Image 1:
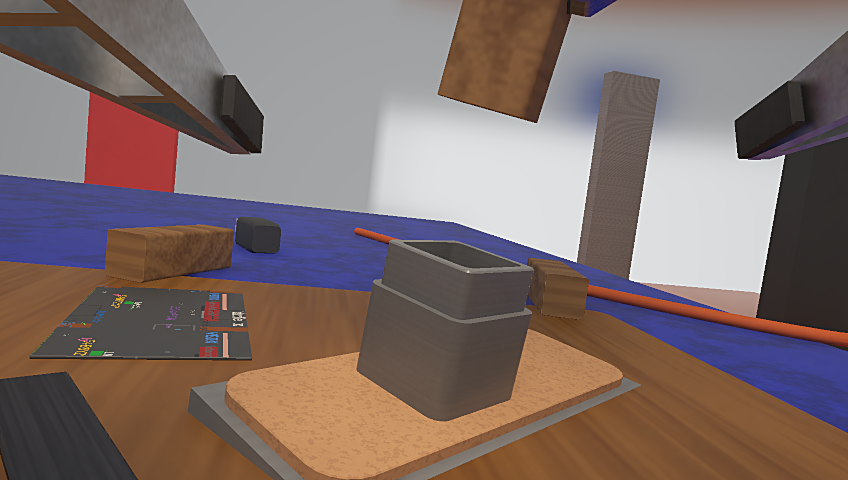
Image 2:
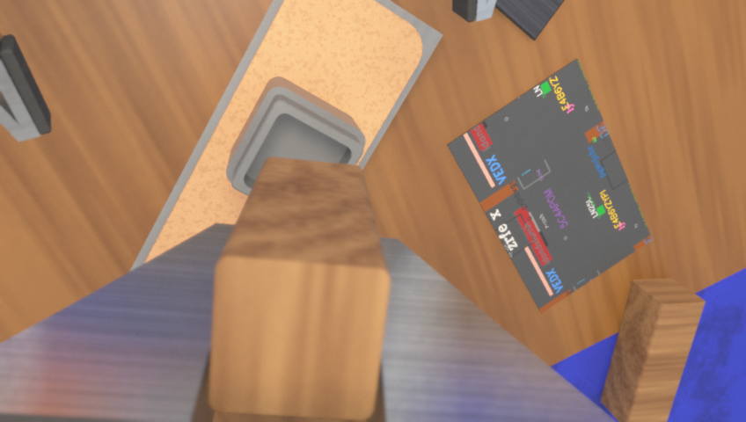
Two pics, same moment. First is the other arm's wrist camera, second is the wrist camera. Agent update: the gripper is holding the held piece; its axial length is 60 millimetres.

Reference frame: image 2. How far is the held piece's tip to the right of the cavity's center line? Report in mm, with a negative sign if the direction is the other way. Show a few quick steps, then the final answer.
Tip at [310, 208], cavity at [298, 166]
Gap along the axis ≈ 34.8 mm
Pushed straight in, it lands at [302, 166]
Its miss has a component of 4.2 px right
Scale that way ≈ 3.82 px/mm
Offset = 4.2 / 3.82 = 1.1 mm
=> 1.1

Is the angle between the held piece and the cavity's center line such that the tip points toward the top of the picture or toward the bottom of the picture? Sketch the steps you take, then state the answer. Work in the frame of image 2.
Tip at [310, 208]
50 mm back along its center line: [301, 306]
If it were straight, that would be at [331, 321]
The difference has a component of 16.5 px toward the top of the picture
At about 6.52 px/mm, that's 16.5 / 6.52 = 2.5 mm
Its back end leans asin(2.5 / 50) = 3° that way, so its tip points toward the bottom of the picture
=> down

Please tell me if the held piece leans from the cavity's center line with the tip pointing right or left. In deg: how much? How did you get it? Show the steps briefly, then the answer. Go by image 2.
Tip at [310, 208]
50 mm back along its center line: [301, 306]
If it were straight, that would be at [331, 321]
The difference has a component of 30.2 px left
At about 7.32 px/mm, that's 30.2 / 7.32 = 4.1 mm
Its back end leans asin(4.1 / 50) = 5° that way, so its tip points right
=> right, 5 degrees

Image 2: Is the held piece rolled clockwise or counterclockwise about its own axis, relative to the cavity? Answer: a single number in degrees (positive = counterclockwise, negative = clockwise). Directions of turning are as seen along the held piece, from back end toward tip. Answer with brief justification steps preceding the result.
Across its tip, its midline runs from [261, 203] to [358, 212]
Matched to the cavity, that would run from [267, 184] to [352, 230]
So it's rolled about 24° counterclockwise
=> 24
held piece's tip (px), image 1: [489, 109]
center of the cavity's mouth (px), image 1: [462, 254]
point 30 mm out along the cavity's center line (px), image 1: [489, 131]
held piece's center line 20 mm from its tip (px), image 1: [515, 21]
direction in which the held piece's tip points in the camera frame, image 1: [-0.27, 0.93, 0.23]
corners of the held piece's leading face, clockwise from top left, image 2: [264, 155], [363, 165], [353, 257], [258, 249]
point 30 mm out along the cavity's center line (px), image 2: [303, 201]
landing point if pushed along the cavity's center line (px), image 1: [457, 253]

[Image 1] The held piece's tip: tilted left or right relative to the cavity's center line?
left

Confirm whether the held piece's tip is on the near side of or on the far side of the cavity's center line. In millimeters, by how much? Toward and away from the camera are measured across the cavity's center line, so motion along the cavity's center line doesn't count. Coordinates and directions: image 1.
far side, 0.1 mm
